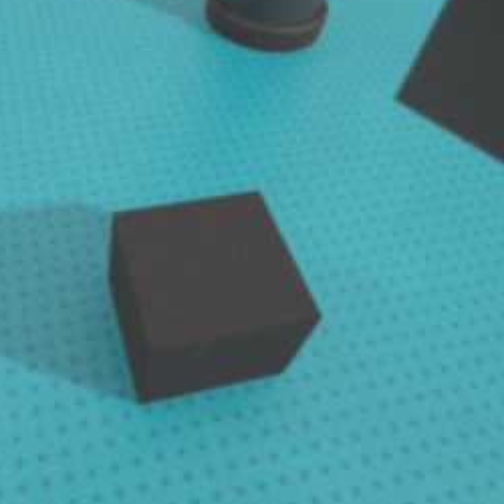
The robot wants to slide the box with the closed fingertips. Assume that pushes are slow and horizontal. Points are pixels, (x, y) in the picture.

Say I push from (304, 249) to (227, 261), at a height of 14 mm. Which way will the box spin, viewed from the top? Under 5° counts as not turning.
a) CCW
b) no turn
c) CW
a
